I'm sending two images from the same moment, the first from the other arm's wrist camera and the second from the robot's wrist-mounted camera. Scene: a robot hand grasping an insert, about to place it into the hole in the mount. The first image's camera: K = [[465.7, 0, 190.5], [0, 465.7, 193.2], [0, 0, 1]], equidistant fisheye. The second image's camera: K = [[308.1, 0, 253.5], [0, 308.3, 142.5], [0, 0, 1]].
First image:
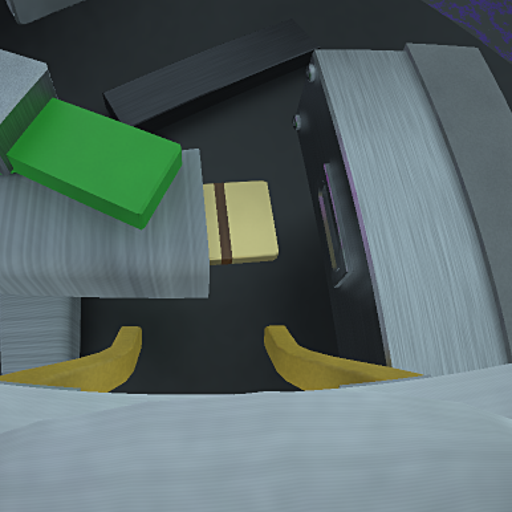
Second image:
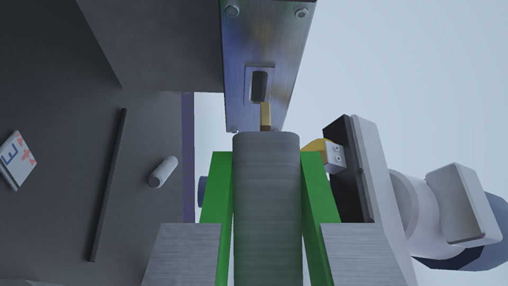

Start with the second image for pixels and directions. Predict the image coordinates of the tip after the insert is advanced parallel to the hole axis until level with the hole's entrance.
(264, 86)
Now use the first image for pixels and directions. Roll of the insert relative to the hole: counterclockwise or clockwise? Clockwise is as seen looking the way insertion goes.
counterclockwise
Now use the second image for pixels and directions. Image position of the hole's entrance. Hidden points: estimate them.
(257, 88)
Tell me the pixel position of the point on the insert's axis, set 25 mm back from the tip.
(265, 161)
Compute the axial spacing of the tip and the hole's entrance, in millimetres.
18.0
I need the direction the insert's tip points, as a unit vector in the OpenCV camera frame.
[0.00, -0.89, 0.45]
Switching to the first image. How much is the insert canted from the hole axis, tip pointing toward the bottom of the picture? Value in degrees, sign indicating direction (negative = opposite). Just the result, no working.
0
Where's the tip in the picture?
(271, 219)
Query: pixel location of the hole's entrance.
(329, 225)
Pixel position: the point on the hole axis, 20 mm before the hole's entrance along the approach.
(264, 230)
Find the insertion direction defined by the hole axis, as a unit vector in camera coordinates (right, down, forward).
[1.00, -0.06, 0.02]
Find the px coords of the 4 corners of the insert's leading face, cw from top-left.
(266, 180), (278, 252), (276, 259), (264, 188)
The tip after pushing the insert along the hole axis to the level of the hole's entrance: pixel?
(330, 214)
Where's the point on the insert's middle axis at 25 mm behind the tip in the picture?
(185, 224)
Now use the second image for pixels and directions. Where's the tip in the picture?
(264, 115)
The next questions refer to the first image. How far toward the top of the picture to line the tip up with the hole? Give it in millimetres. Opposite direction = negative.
-3.3
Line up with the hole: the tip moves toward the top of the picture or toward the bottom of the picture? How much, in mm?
3.3 mm down
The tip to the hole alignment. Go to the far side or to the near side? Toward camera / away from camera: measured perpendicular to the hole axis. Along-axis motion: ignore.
far side
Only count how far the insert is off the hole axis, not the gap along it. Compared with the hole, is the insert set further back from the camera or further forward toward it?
Further forward
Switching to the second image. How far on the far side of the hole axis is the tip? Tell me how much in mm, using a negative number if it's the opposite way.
-2.0
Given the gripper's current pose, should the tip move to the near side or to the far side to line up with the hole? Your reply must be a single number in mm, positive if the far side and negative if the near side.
2.0
